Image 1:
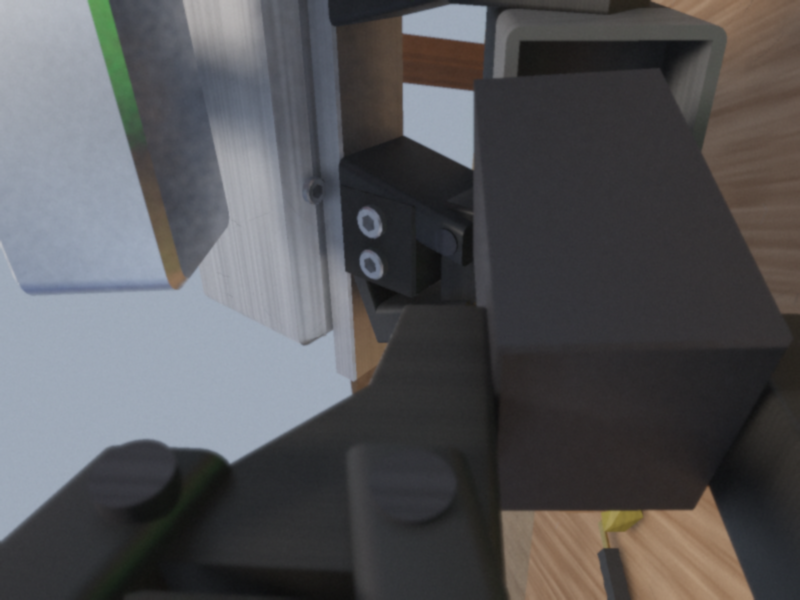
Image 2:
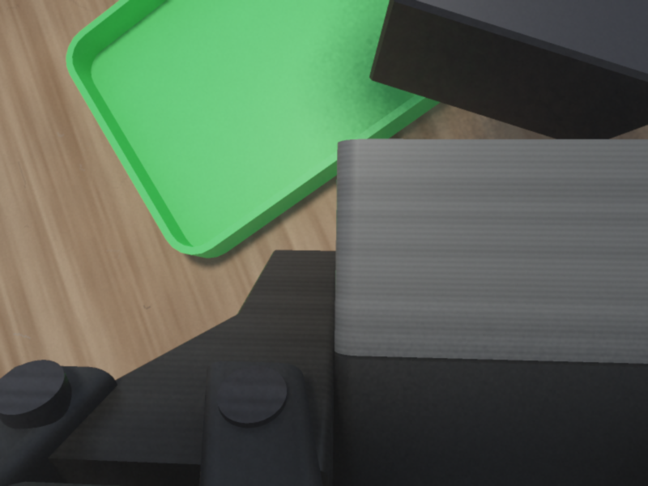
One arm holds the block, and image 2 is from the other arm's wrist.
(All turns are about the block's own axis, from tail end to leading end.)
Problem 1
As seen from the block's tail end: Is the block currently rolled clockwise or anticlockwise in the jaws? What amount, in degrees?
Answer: Anticlockwise, 3°
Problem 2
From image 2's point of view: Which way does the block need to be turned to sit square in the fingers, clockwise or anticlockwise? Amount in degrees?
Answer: Anticlockwise, 3°
